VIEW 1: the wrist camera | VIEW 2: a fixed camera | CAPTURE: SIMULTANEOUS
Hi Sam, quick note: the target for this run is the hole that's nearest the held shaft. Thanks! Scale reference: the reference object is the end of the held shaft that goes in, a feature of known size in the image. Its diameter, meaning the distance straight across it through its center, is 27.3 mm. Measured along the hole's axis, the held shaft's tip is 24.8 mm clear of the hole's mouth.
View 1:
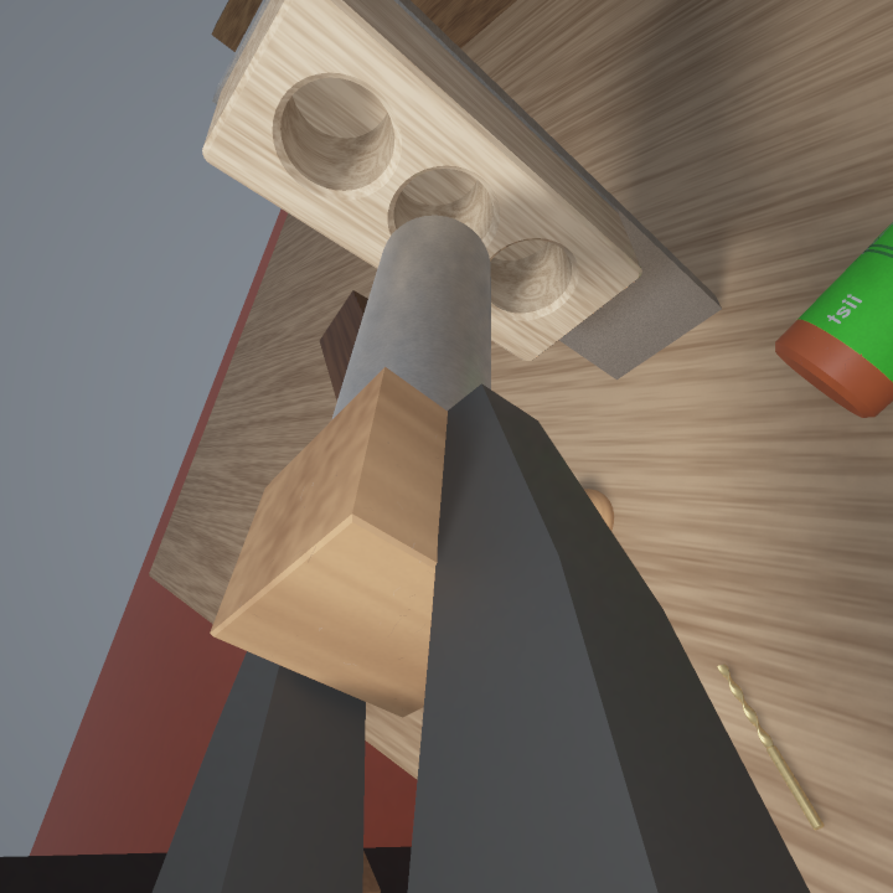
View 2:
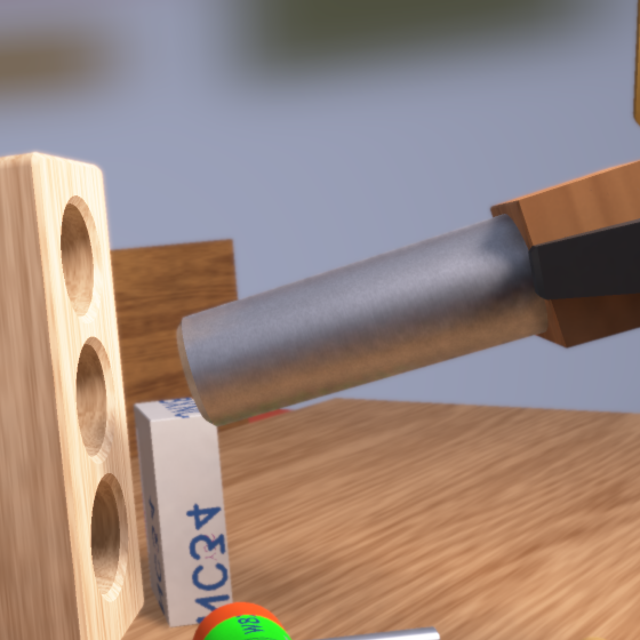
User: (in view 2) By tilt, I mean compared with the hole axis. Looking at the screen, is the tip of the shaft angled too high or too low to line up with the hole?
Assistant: Too low
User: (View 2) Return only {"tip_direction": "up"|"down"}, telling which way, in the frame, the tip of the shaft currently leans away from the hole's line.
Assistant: {"tip_direction": "down"}
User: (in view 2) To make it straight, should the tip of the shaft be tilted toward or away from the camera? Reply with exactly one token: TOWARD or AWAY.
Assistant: AWAY
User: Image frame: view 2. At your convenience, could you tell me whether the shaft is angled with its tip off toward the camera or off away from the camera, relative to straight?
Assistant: Toward
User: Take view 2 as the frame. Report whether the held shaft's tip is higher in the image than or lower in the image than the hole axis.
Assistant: Higher
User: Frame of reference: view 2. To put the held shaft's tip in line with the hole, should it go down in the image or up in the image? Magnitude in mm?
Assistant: 5 mm down
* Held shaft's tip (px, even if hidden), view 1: (436, 266)
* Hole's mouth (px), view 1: (444, 220)
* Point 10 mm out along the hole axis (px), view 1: (446, 241)
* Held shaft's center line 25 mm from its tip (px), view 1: (428, 317)
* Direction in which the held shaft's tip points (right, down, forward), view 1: [0.05, -0.66, 0.75]
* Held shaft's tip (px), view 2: (193, 374)
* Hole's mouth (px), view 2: (96, 399)
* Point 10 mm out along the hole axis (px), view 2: (135, 397)
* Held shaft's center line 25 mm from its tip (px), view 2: (295, 342)
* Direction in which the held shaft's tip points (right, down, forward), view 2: [-0.92, 0.30, 0.25]
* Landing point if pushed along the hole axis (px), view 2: (94, 379)
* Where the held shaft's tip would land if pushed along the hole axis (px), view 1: (430, 210)
